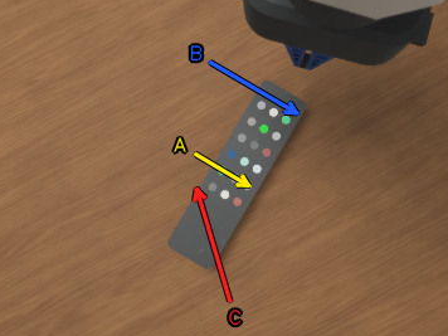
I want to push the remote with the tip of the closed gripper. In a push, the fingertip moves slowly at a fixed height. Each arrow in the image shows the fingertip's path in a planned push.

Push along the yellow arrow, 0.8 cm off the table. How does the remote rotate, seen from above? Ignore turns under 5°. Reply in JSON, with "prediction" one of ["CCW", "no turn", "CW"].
{"prediction": "CCW"}
